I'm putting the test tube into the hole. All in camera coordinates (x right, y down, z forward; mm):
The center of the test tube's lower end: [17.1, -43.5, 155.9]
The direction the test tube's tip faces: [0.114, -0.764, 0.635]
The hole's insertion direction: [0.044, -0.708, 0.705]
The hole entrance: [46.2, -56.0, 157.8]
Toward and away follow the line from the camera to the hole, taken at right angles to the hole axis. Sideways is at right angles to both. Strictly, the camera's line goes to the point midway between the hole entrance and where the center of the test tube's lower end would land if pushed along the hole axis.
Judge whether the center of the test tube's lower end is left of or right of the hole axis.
Left
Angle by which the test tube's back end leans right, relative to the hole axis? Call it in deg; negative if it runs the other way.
-5
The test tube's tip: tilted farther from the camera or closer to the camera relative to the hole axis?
Closer
